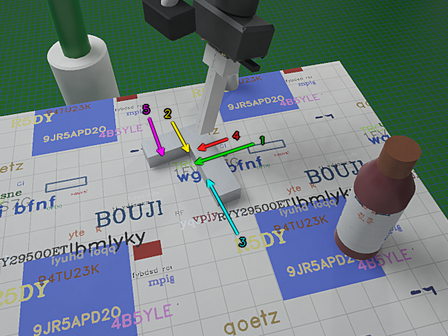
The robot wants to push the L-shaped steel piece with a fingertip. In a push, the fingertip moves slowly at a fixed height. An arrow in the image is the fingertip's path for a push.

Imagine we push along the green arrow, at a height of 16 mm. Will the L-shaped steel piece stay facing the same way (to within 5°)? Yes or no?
No
